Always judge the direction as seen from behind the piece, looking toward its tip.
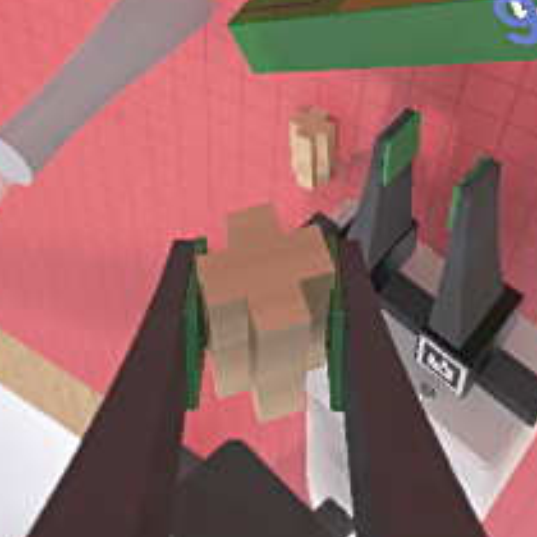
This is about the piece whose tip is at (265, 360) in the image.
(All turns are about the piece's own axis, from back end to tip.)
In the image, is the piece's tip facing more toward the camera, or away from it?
away

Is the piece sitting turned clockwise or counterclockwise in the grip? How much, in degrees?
counterclockwise, 17°
